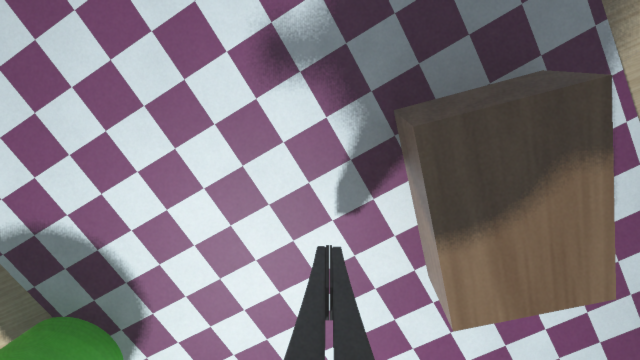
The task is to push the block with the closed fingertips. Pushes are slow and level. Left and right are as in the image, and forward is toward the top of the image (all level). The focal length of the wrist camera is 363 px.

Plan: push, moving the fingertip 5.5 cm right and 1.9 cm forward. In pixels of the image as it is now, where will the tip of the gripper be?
[464, 220]

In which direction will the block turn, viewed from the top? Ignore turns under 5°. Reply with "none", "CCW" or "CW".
none

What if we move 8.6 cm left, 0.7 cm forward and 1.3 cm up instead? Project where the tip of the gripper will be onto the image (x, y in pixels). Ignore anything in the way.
[108, 259]

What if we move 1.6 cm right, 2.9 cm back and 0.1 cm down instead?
[363, 314]
